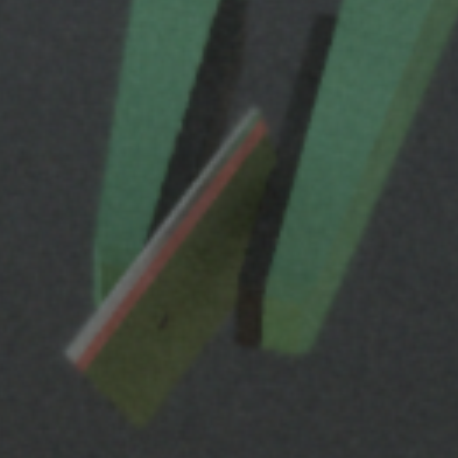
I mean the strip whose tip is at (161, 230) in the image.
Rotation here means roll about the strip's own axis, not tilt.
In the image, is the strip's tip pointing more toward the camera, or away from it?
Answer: toward
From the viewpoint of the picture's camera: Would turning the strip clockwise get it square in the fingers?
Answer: no
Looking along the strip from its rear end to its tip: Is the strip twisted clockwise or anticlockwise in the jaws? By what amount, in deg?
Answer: anticlockwise, 24°
